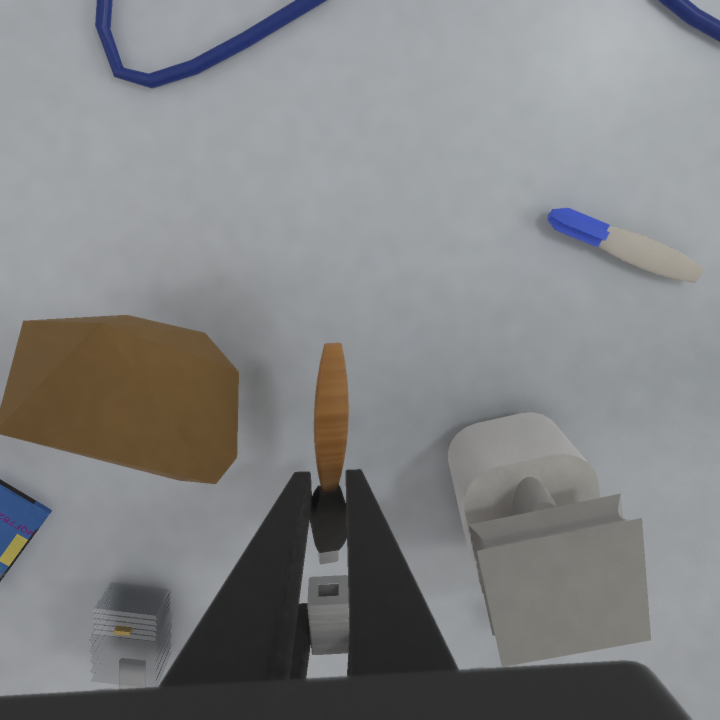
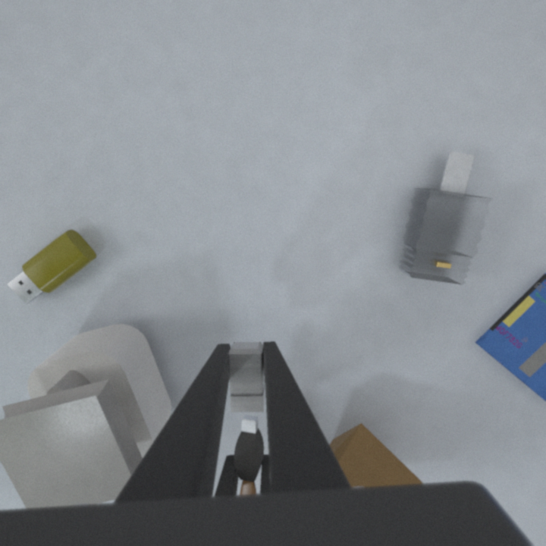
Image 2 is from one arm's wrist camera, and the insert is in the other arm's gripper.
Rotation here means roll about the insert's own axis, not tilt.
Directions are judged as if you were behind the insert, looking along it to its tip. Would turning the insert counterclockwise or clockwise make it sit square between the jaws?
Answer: clockwise

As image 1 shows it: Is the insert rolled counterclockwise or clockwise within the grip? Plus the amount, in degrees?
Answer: counterclockwise, 11°

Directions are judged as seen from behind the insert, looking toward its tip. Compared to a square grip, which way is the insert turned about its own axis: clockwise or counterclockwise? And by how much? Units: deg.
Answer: counterclockwise, 11°
